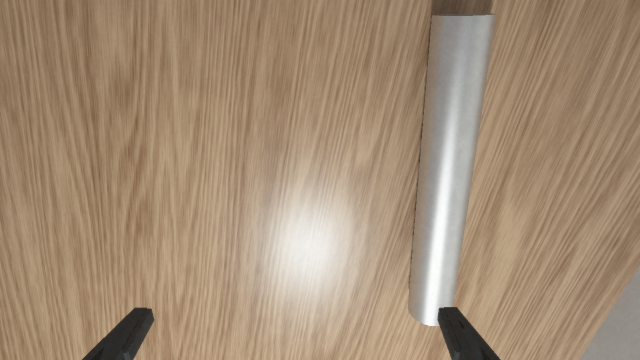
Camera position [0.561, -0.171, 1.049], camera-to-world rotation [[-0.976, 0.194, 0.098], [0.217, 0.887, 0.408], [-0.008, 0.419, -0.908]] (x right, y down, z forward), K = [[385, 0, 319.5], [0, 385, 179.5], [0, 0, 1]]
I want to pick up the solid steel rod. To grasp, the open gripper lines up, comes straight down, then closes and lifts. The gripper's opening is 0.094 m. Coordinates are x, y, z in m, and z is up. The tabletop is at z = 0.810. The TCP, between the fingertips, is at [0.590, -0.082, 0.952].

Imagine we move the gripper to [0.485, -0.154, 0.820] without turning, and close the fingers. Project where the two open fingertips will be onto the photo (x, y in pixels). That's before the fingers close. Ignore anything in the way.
[380, 3] and [555, 1]

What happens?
The fingers miss it, and close on air.
